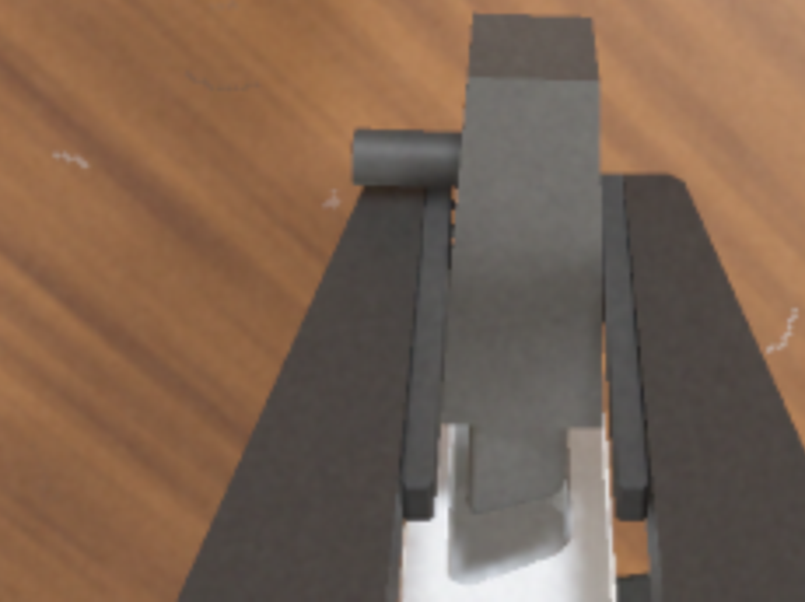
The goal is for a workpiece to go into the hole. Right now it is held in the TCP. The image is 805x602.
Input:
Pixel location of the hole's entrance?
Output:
(508, 489)
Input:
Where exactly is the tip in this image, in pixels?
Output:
(516, 453)
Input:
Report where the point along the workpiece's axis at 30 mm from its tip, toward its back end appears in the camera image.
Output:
(528, 148)
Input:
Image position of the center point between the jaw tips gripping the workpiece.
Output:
(525, 187)
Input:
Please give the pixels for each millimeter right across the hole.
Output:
11.0
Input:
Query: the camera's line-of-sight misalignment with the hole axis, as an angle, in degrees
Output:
43 degrees
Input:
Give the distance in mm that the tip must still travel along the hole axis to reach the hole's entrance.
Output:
3 mm
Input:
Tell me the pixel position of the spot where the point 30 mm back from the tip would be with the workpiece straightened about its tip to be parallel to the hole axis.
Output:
(515, 183)
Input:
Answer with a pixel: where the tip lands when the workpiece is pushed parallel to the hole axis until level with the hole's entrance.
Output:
(516, 478)
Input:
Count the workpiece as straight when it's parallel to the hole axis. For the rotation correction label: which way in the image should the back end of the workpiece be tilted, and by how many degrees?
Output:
Left, 2°
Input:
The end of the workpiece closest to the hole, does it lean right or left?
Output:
It leans left.
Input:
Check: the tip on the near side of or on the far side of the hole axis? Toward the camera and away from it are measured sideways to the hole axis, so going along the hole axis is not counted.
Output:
Far side
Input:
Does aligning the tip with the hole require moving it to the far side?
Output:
No
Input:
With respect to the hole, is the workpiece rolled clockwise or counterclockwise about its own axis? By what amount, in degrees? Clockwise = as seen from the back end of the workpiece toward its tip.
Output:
0 degrees
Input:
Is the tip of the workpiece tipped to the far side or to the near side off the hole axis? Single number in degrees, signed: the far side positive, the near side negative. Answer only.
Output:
-11
